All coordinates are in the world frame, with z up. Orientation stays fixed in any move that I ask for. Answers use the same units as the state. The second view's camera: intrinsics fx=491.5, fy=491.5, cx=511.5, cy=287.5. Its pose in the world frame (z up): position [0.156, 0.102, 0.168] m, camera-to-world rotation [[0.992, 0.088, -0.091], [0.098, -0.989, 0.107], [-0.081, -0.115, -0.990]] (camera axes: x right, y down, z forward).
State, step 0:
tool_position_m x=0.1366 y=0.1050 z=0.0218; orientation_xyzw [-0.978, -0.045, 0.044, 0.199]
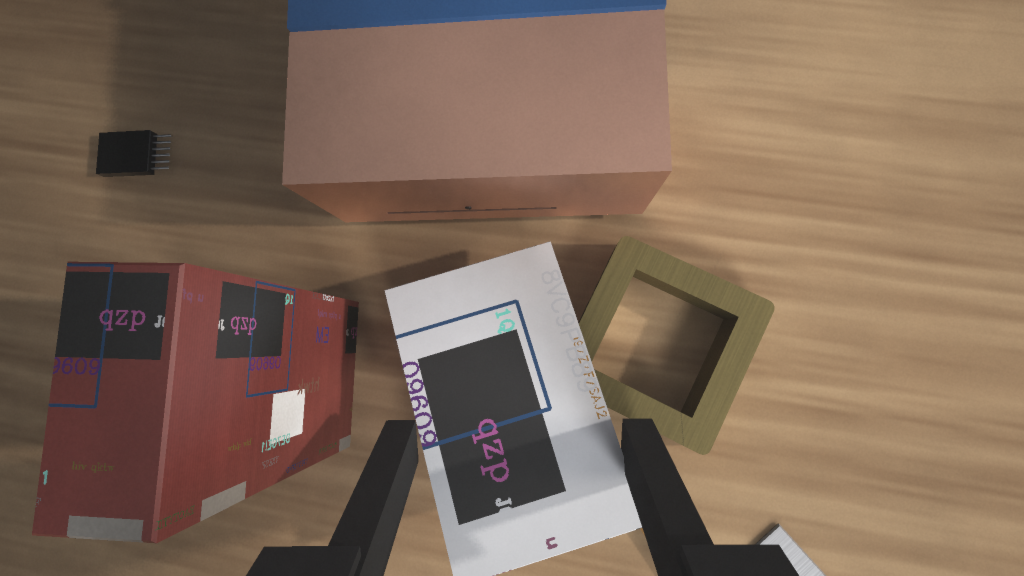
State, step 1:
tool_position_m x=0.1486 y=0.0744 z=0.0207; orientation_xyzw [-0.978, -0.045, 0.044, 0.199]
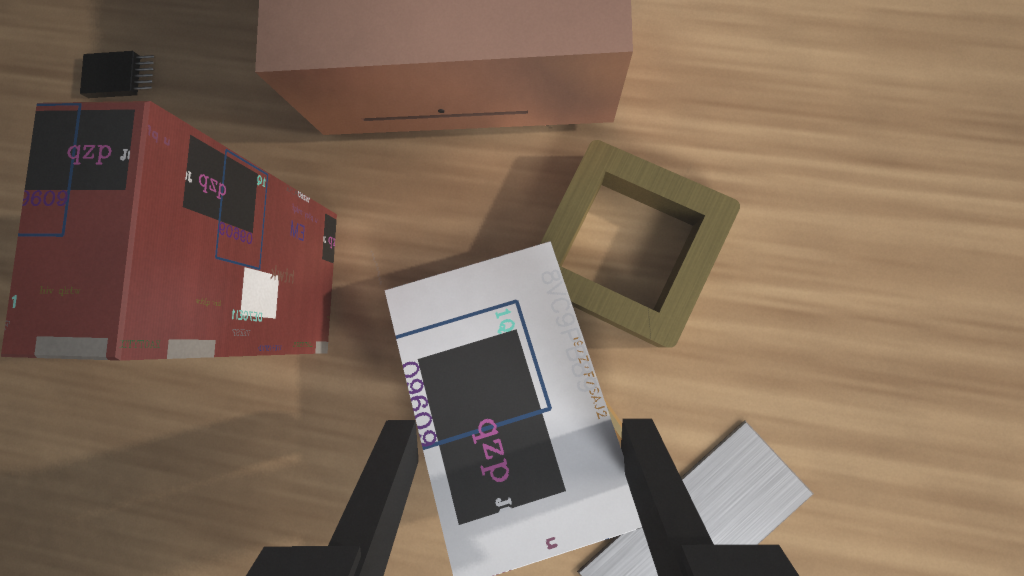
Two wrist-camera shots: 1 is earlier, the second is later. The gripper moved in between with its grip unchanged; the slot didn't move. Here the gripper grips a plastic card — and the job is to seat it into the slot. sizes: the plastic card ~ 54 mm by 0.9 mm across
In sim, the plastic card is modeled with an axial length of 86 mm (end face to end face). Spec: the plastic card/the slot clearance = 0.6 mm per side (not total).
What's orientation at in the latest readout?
[-0.978, -0.045, 0.044, 0.199]
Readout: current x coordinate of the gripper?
0.1486
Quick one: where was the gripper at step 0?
x=0.1366 y=0.1050 z=0.0218
